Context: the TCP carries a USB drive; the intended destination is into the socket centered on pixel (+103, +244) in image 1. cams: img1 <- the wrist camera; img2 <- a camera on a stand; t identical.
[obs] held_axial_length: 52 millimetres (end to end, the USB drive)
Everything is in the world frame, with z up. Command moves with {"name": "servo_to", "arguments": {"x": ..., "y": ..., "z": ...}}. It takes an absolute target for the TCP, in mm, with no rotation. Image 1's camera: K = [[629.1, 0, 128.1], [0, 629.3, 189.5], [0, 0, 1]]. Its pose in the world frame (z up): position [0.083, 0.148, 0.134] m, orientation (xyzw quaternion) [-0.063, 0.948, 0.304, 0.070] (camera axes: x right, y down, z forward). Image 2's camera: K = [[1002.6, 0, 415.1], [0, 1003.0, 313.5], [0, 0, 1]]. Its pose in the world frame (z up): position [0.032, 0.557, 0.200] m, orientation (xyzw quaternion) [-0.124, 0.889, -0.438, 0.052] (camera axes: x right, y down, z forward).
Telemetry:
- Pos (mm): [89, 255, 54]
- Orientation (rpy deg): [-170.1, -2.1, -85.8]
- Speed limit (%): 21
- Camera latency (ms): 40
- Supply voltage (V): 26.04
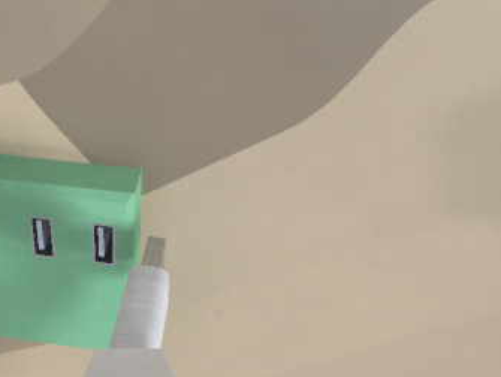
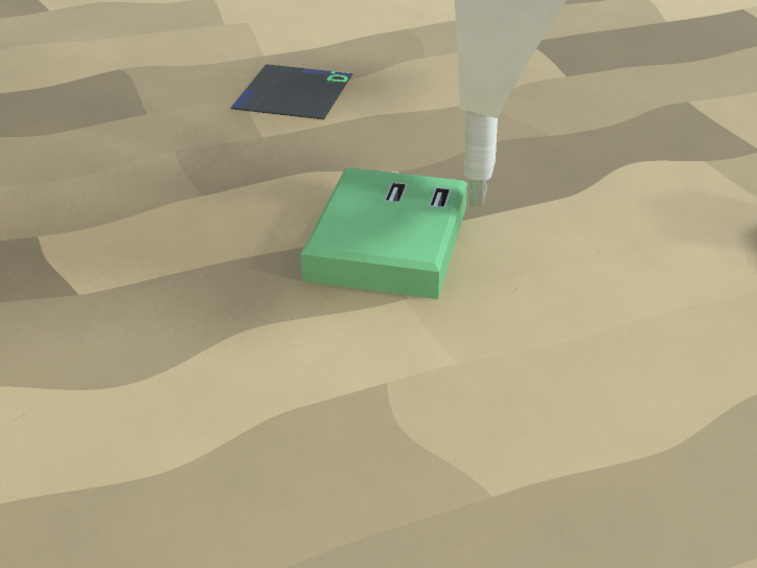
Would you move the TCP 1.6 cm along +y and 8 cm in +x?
{"name": "servo_to", "arguments": {"x": 169, "y": 271, "z": 54}}
